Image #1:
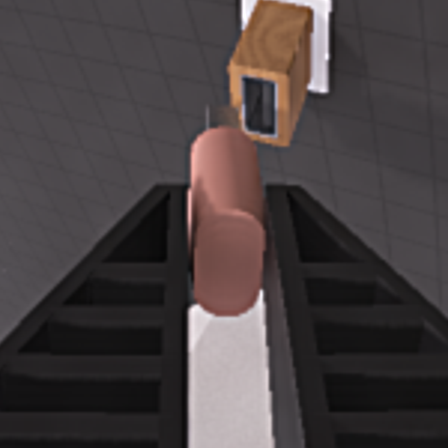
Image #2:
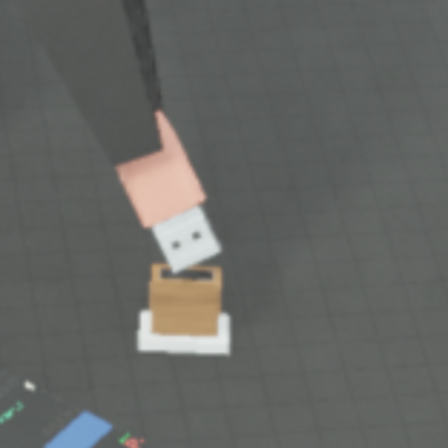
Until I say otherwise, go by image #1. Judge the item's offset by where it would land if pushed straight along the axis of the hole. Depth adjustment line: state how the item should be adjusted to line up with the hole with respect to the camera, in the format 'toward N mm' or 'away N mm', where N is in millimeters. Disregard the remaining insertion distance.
toward 3.7 mm

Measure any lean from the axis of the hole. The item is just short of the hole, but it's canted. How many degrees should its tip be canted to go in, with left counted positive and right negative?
-10.2°

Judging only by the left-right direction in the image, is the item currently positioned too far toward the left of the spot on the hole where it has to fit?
Yes

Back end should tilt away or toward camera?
away

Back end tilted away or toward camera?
toward

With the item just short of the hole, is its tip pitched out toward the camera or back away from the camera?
Back away from the camera
